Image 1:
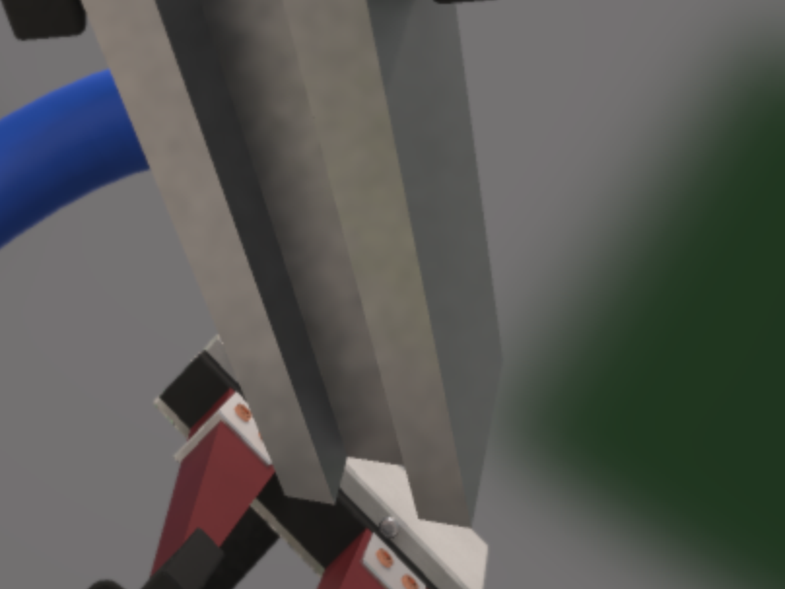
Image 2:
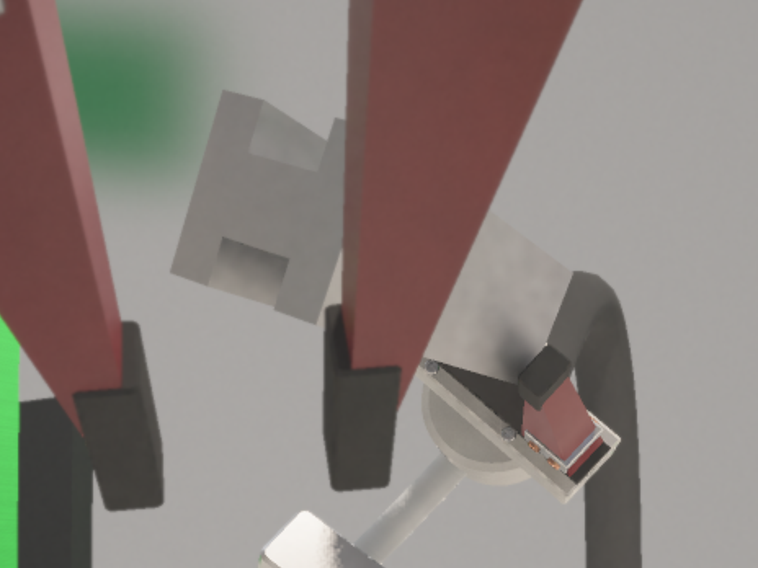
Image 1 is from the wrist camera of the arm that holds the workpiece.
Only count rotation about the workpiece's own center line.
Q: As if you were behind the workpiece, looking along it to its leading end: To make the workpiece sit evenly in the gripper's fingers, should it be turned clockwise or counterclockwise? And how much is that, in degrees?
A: Counterclockwise, 20.7°
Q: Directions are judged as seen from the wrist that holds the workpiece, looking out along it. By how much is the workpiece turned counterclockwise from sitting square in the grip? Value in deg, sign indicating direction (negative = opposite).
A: -20.7
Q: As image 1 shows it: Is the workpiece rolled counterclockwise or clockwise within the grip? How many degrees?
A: Clockwise, 20.7°
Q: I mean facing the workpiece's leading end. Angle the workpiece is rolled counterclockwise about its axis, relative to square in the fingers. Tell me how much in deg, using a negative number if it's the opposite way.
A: 20.7
